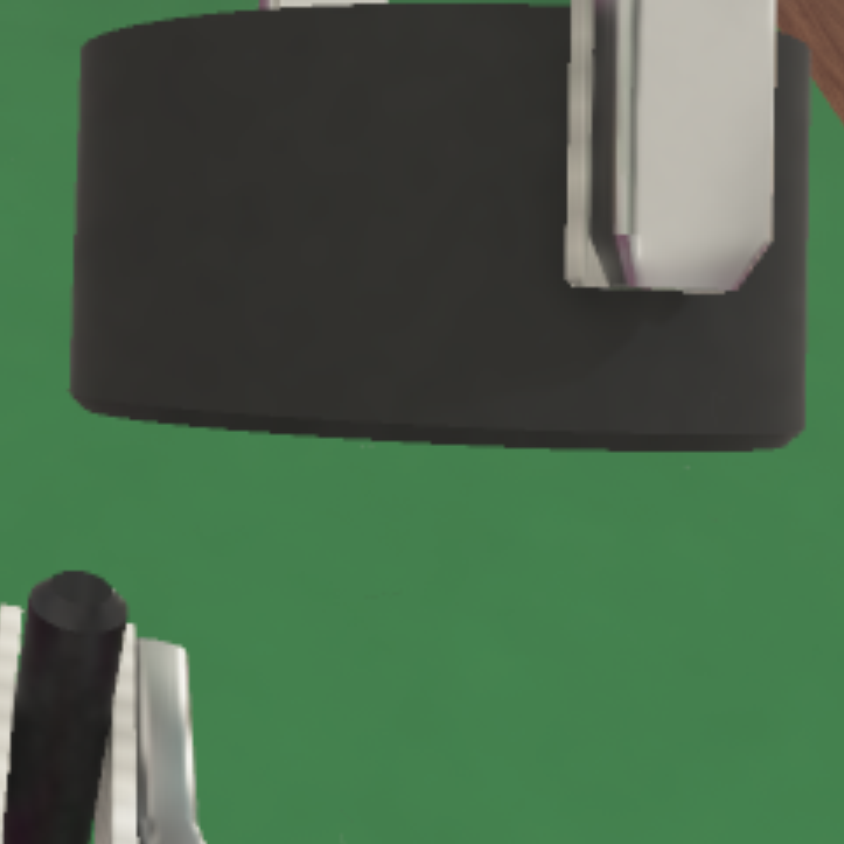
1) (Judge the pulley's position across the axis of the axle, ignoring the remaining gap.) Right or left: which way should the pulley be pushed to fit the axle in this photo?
It should be pushed to the left.
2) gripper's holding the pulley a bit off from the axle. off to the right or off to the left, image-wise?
to the right
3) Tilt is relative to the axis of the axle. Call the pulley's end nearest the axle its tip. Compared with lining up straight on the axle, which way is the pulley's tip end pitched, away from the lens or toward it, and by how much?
Toward the lens, 23.2°
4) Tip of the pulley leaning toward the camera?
Yes
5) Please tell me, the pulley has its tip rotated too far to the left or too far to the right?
Too far to the right.
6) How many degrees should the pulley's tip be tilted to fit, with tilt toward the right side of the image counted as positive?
-8.9°
